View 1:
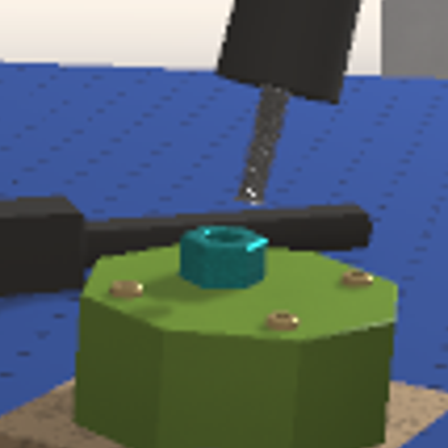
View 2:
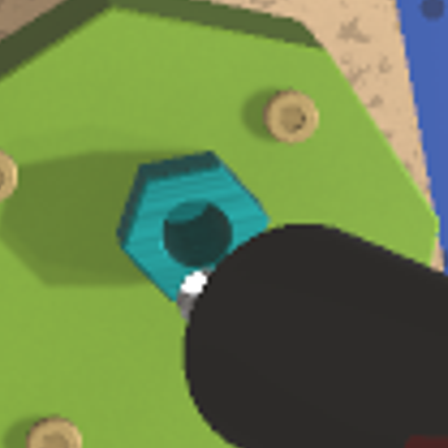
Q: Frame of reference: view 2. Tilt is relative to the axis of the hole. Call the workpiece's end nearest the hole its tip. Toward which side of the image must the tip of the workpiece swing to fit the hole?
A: Right
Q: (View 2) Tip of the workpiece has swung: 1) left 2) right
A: 1
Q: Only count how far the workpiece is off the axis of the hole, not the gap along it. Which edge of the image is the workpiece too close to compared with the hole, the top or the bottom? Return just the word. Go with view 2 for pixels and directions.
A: bottom
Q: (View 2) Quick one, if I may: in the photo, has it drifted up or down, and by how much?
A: Down, 4.6 mm
